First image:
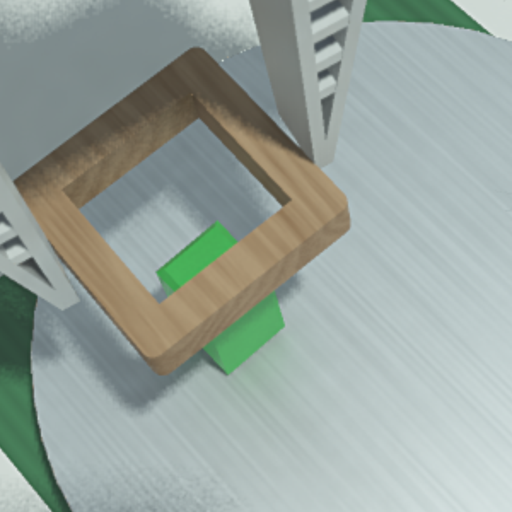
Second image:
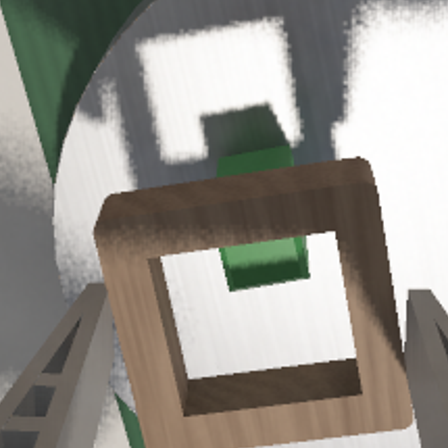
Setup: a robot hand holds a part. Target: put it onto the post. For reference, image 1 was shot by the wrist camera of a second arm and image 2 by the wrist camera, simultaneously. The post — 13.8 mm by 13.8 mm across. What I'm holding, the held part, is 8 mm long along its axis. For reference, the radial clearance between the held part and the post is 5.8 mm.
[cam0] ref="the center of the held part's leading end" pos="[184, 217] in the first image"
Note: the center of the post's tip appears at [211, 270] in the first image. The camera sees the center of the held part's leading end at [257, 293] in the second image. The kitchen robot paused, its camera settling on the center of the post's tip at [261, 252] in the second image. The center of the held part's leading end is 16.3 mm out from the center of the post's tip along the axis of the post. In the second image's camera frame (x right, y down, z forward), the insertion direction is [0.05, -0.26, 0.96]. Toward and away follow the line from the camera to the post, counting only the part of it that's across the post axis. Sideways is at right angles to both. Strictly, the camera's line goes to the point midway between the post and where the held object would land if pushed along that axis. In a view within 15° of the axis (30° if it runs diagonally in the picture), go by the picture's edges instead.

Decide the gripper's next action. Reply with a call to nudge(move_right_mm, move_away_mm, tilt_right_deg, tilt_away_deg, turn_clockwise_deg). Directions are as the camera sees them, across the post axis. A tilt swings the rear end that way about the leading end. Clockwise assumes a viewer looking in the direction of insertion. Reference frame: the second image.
nudge(0.5, 2.6, 0, 0, -2)
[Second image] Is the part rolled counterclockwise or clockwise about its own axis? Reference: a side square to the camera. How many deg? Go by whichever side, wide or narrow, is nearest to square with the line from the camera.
Counterclockwise, 11°
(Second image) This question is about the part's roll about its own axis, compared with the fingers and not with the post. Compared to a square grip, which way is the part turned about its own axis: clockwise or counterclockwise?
Counterclockwise
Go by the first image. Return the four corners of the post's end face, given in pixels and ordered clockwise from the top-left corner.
[163, 269], [215, 226], [258, 270], [206, 314]
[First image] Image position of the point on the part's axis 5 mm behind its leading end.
[179, 204]
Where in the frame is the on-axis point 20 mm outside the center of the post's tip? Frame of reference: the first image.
[191, 219]
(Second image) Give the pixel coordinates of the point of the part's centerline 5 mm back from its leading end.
[256, 313]
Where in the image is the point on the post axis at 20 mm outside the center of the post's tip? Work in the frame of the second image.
[260, 324]
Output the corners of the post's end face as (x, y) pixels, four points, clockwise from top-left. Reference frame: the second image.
[219, 228], [288, 215], [302, 277], [234, 288]
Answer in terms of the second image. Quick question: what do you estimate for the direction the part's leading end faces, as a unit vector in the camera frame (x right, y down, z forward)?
[0.05, -0.26, 0.96]
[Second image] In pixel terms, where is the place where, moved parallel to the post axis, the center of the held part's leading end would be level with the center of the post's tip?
[257, 238]
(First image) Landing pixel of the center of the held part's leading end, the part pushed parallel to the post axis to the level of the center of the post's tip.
[201, 259]
